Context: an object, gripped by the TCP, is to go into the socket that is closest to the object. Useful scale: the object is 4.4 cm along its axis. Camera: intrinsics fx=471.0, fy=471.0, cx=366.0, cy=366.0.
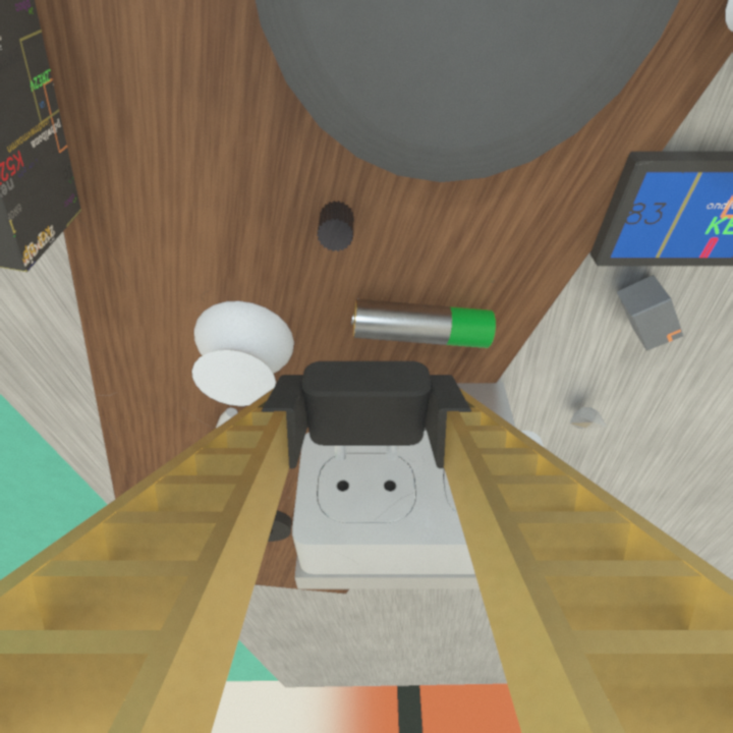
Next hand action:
It's lined up and straight, so guide it straight in.
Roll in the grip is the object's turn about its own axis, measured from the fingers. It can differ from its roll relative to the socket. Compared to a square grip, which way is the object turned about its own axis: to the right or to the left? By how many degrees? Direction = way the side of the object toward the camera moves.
0 deg
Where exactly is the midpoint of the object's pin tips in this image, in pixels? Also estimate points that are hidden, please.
[366, 456]
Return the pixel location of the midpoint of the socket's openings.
[366, 485]
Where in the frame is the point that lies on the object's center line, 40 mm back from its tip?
[366, 384]
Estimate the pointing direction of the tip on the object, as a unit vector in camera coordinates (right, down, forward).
[0.00, 0.70, 0.71]
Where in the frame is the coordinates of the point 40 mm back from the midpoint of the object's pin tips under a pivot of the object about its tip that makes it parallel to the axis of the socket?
[366, 384]
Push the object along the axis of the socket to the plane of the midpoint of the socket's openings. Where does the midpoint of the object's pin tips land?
[366, 485]
